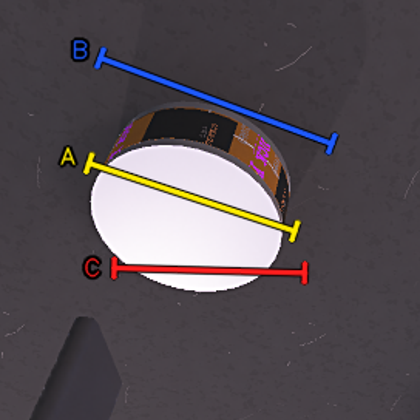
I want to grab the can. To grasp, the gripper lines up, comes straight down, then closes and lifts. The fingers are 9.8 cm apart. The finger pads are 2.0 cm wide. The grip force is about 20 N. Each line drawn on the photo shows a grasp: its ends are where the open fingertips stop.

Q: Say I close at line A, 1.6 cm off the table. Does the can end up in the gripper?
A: Yes.
